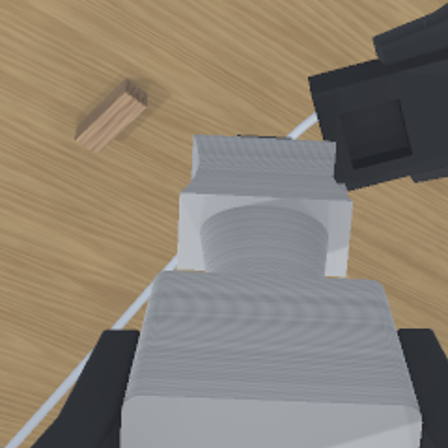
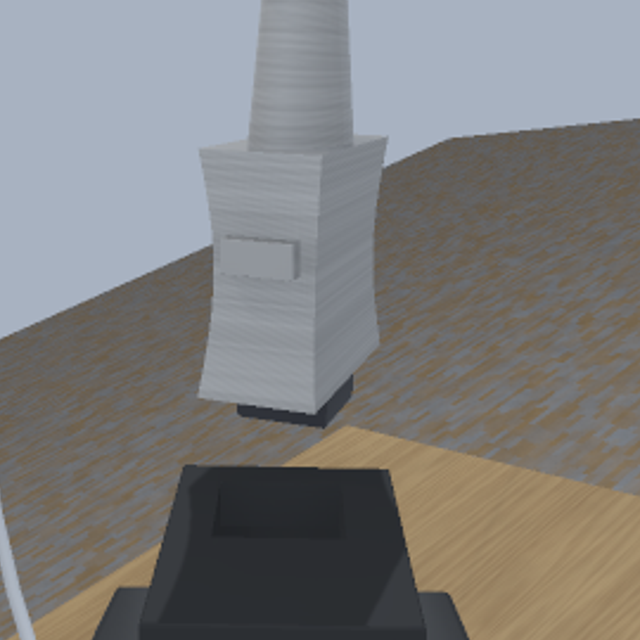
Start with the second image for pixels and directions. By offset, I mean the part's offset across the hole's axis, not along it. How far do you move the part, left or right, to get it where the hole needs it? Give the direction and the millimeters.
1.8 mm left
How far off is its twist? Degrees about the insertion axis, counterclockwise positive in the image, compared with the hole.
-19
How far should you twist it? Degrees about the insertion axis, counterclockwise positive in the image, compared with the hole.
+19
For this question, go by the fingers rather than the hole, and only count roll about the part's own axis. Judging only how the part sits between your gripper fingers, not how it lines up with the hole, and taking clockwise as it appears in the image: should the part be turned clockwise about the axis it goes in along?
No
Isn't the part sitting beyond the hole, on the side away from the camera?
Yes
